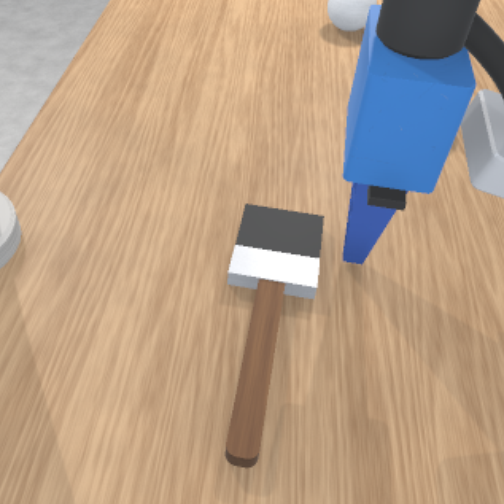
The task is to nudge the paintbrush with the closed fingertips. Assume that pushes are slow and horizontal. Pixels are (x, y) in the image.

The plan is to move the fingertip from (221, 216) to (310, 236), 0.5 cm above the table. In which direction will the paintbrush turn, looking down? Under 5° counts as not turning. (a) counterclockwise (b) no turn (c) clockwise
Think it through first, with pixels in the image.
In the image, it goes mostly right.
The center of mass is at (271, 285).
The push's line passes above the center of mass.
Pushing right, above the center of mass, turns it clockwise.
Answer: c
